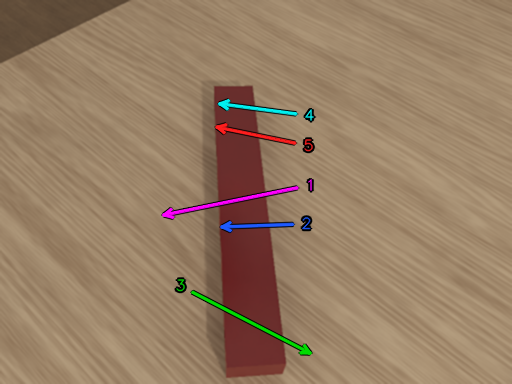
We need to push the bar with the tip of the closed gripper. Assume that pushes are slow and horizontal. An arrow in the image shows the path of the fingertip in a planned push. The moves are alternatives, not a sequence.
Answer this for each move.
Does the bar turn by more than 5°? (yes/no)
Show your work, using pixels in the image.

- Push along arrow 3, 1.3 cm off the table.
Center of mass: (242, 204)
Path: (192, 292) to (309, 352)
Looking along the push, its line passes 6.8 cm right of the center of mass.
Pushing on the right turns it counterclockwise.
Answer: yes

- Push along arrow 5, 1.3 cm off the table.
Center of mass: (242, 204)
Path: (294, 143) to (217, 127)
Looking along the push, its line passes 5.8 cm right of the center of mass.
Pushing on the right turns it counterclockwise.
Answer: yes
